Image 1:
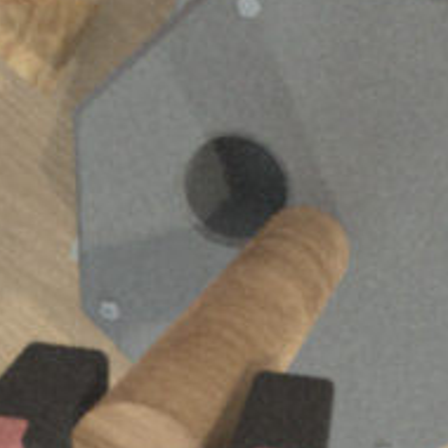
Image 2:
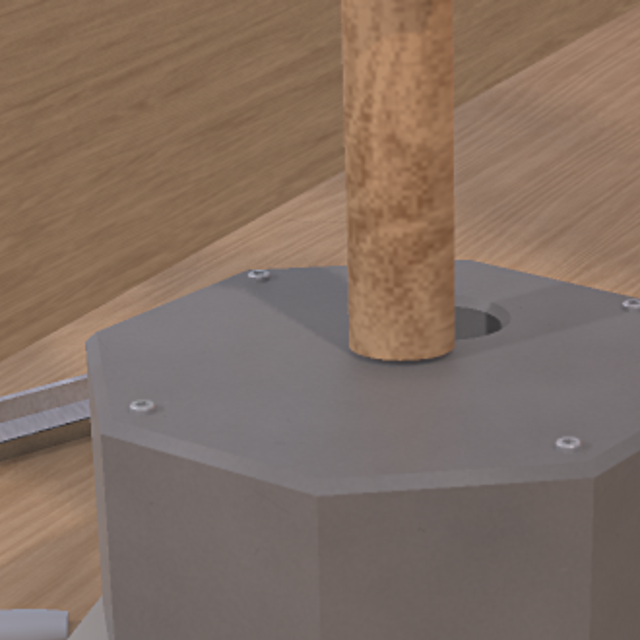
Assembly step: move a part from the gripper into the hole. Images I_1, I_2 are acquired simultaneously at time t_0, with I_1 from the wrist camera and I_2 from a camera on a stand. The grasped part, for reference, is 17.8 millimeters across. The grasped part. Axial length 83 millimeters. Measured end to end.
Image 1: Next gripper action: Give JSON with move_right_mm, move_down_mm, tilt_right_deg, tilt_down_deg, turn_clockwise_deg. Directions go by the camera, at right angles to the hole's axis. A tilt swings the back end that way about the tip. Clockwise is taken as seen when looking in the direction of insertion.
{"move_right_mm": -13.7, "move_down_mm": -11.3, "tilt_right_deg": 4, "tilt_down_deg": 1, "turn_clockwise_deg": 0}
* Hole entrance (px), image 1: (233, 190)
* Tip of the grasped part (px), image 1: (305, 249)
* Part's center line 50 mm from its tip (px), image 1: (226, 354)
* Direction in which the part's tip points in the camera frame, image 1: [0.15, -0.44, 0.89]
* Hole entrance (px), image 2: (442, 316)
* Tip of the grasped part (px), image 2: (402, 345)
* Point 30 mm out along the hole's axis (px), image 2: (442, 147)
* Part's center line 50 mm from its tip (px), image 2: (397, 42)
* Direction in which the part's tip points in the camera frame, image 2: [-0.01, 0.92, 0.40]
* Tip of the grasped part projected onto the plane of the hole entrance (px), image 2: (402, 349)
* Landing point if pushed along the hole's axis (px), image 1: (305, 248)
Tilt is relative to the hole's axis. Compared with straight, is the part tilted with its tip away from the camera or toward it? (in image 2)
It's tilted with its tip toward the camera.
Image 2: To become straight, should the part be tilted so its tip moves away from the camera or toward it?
It should be tilted so its tip moves away from the camera.
